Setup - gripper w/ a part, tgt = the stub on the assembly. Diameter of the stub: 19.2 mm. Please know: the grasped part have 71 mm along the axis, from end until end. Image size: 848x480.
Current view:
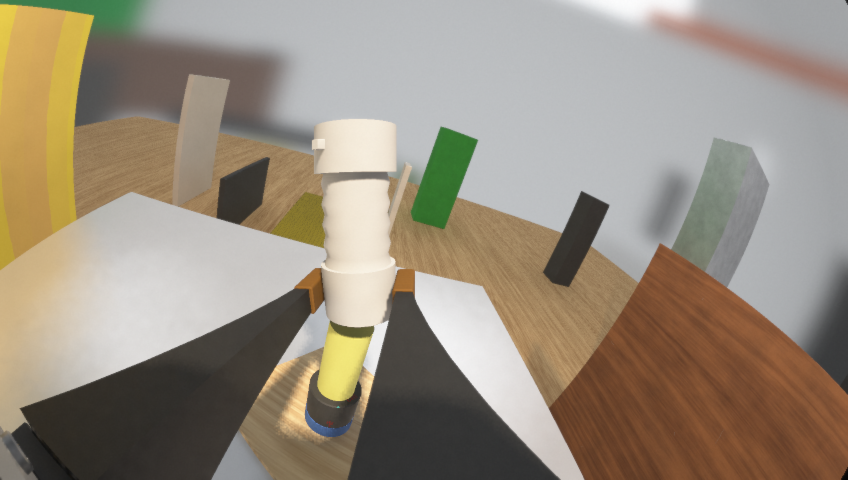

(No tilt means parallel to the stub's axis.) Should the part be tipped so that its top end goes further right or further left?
right

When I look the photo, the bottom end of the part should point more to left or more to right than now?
left

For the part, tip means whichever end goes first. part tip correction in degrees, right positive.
-18.4

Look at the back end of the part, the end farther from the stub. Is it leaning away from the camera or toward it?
Away

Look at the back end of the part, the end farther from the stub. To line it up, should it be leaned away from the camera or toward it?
Toward it

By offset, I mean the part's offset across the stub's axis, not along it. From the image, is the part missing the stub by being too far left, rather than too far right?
No

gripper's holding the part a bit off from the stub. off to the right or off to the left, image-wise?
to the right

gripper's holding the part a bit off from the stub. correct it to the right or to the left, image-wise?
to the left
